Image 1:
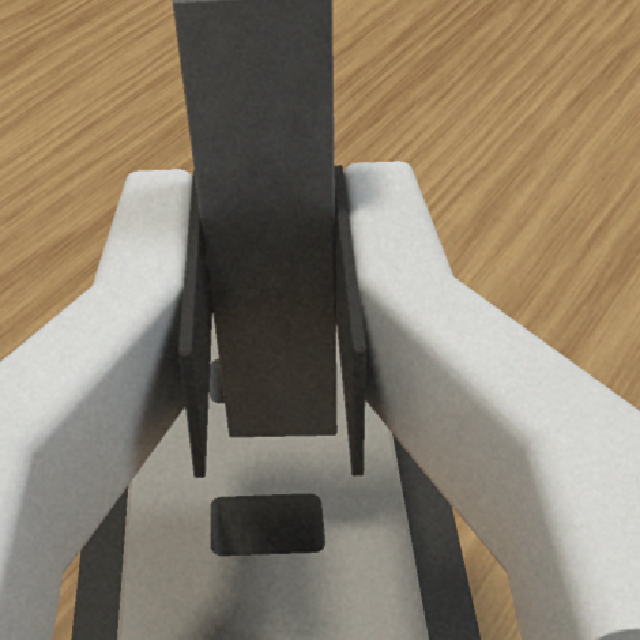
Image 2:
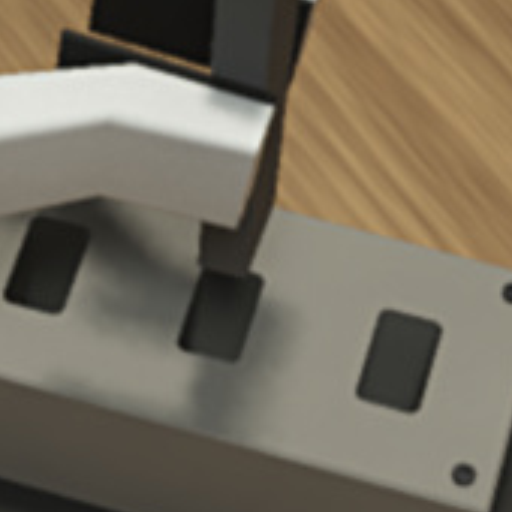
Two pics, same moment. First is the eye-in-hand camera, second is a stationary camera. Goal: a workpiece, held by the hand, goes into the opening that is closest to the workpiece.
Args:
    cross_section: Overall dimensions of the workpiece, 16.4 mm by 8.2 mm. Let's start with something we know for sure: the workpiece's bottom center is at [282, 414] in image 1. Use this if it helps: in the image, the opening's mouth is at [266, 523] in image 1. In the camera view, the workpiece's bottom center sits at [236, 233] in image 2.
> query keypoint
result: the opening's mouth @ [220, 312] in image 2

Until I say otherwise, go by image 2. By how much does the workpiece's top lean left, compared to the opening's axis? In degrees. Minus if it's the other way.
3
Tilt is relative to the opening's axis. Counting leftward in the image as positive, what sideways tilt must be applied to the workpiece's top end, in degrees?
-3°
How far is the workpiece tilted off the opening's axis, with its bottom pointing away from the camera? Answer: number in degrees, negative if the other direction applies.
-1
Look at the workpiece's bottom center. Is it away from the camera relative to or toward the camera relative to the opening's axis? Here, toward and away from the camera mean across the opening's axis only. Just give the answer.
Toward
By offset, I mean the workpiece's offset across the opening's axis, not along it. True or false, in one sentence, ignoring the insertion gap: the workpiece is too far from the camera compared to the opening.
False, it is not too far from the camera.
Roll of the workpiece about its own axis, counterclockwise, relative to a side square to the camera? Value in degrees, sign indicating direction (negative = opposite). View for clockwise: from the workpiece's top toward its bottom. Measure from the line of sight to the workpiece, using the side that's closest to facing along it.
-13
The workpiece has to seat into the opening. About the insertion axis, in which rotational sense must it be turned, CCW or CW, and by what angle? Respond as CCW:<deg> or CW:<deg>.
CCW:2
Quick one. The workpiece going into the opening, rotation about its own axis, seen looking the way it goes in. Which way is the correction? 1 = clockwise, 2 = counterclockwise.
2
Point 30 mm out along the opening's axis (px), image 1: [259, 411]
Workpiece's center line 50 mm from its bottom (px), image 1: [265, 177]
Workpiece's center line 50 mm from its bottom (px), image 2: [256, 22]
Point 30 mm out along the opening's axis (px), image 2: [240, 210]
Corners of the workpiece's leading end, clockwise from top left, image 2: [227, 188], [276, 200], [246, 280], [196, 267]
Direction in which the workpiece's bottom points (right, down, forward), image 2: [0.09, 0.47, 0.88]
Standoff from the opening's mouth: 28.5 mm
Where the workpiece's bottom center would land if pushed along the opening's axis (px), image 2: [218, 329]
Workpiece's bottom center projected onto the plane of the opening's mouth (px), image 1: [286, 520]
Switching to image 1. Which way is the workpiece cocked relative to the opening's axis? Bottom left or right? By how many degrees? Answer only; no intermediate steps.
Right, 1°
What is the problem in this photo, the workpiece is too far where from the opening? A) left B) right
B
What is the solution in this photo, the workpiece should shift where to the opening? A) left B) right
A
